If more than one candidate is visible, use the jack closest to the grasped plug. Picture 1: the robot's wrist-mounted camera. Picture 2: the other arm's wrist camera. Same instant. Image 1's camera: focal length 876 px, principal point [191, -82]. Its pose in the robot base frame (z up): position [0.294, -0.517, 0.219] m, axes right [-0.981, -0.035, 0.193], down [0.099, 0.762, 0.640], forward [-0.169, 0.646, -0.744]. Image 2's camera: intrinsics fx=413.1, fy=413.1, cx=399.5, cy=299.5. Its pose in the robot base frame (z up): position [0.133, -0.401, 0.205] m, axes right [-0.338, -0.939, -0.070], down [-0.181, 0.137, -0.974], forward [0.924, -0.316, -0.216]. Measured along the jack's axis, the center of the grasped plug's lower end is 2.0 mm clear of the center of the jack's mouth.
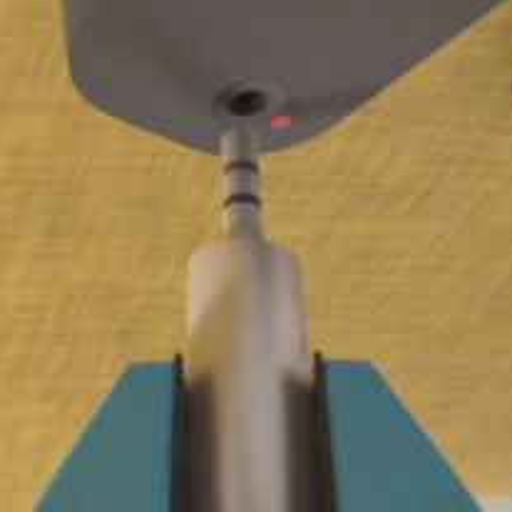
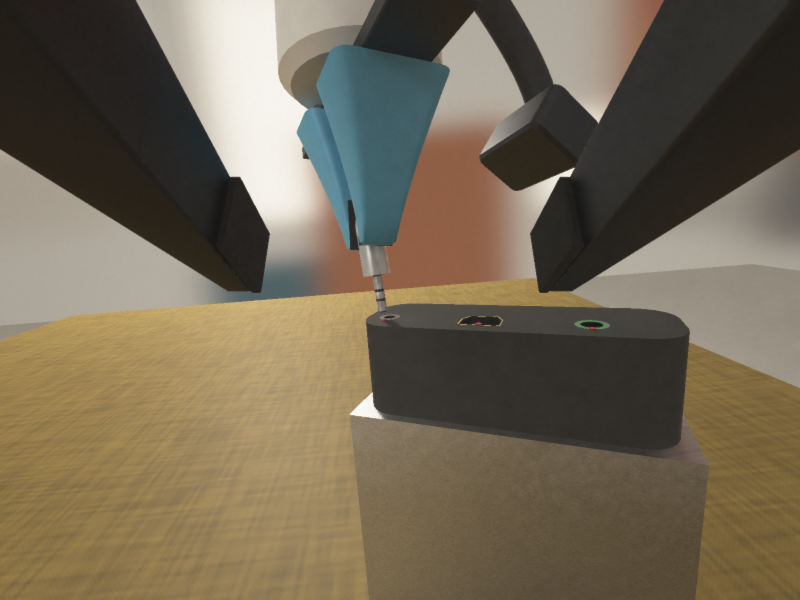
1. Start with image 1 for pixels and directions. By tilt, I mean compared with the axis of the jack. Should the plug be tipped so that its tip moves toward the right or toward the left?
Its tip should move toward the left.

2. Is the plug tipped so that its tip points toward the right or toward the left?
Its tip points toward the right.

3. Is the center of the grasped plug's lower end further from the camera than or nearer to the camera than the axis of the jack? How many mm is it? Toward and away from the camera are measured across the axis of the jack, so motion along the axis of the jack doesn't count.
further, 1.8 mm

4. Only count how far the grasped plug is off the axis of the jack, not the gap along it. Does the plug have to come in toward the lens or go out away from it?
in
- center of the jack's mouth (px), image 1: [247, 103]
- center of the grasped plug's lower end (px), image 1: [239, 133]
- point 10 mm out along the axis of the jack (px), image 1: [273, 188]
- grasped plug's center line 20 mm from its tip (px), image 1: [247, 335]
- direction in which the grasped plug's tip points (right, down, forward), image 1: [0.01, -0.67, 0.75]
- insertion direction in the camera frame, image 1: [-0.19, -0.64, 0.74]
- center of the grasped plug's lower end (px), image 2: [382, 312]
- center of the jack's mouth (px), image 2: [389, 317]
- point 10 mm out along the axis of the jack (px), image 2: [387, 290]
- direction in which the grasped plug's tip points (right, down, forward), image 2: [0.16, 0.99, 0.03]
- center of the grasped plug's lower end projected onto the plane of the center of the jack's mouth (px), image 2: [383, 317]
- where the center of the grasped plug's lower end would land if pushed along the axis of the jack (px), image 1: [235, 117]
